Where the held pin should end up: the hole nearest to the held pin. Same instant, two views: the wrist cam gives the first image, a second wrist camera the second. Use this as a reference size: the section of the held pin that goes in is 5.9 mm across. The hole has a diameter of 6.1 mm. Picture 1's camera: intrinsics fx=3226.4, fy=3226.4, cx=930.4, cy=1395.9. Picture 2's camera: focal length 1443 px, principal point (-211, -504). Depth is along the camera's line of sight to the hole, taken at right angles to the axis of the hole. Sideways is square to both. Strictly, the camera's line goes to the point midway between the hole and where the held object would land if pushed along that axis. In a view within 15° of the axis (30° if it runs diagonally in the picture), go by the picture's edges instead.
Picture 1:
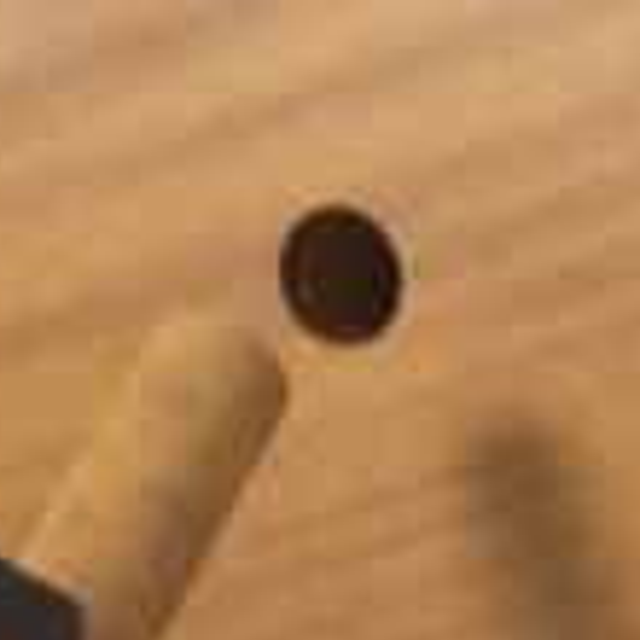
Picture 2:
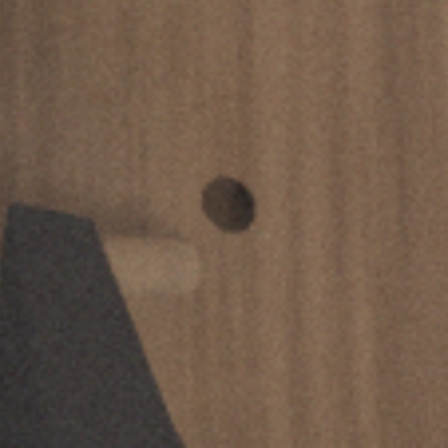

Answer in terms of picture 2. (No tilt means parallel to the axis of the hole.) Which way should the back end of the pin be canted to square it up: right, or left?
It should be canted right.
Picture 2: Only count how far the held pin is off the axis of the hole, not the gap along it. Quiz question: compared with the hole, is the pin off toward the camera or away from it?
Away from it
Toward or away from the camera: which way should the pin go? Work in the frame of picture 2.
Toward the camera
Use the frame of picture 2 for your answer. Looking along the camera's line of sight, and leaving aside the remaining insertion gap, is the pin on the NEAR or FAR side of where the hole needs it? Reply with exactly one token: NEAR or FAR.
FAR
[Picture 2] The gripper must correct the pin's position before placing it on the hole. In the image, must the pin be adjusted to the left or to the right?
To the right
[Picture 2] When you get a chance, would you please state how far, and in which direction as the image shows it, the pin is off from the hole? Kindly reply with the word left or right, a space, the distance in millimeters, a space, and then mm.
left 2 mm
